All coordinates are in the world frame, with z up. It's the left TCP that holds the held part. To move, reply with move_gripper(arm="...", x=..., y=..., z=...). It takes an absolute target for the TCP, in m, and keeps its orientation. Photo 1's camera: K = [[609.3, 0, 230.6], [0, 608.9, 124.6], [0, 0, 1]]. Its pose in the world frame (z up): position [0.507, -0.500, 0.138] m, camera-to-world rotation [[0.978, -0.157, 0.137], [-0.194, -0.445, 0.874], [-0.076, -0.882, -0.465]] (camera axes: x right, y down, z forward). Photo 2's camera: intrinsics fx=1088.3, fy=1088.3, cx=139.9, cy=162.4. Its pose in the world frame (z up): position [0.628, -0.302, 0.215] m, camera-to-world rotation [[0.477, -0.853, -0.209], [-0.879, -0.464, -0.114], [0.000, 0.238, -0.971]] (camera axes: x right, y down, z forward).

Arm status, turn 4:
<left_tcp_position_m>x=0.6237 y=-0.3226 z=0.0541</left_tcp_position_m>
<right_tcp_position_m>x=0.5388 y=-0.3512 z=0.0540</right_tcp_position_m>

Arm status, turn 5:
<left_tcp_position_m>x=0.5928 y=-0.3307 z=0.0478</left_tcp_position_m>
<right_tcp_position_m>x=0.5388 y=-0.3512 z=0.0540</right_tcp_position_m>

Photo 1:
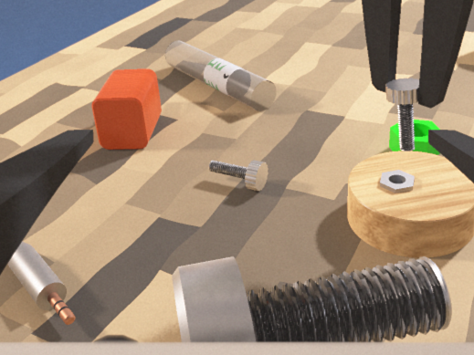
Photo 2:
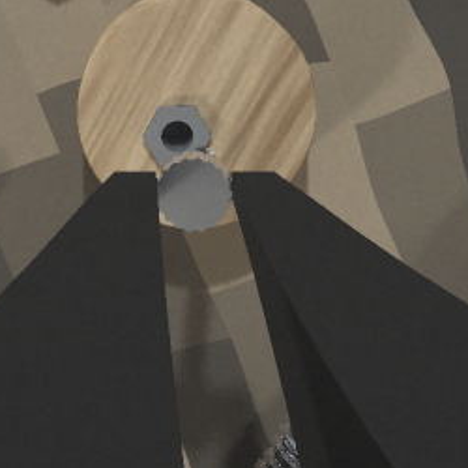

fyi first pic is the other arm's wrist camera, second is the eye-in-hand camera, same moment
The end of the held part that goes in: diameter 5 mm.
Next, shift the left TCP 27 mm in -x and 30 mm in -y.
move_gripper(arm="left", x=0.5658, y=-0.3607, z=0.0478)
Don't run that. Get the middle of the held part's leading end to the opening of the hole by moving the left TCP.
move_gripper(arm="left", x=0.5918, y=-0.3268, z=0.0331)
